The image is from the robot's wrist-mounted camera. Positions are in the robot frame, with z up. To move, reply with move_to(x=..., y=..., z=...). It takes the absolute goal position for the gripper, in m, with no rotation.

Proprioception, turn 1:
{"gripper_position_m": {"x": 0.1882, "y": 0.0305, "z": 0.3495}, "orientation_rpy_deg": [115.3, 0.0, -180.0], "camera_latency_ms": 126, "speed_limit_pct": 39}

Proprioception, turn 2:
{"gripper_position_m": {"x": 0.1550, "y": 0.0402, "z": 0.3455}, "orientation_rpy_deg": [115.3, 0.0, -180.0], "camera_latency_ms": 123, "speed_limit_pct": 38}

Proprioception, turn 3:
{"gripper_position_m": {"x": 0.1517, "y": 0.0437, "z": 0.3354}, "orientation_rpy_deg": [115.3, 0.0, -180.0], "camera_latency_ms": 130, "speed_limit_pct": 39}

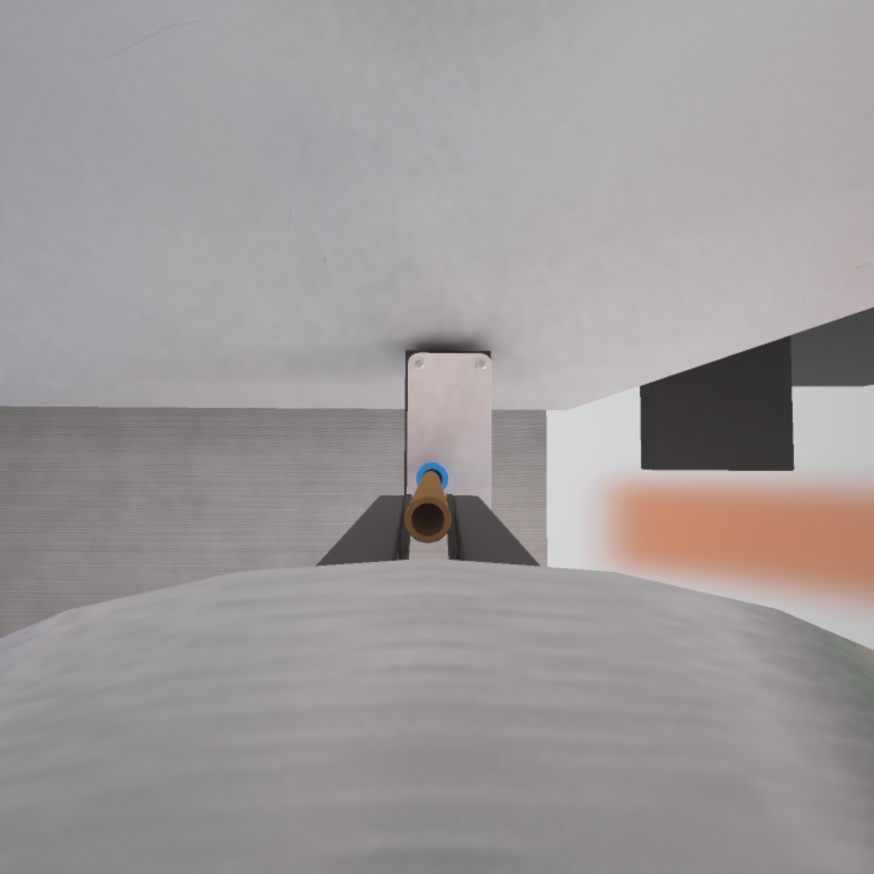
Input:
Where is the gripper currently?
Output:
{"x": 0.1517, "y": 0.0437, "z": 0.3354}

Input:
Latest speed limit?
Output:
39%

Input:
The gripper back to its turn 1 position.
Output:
move_to(x=0.1882, y=0.0305, z=0.3495)
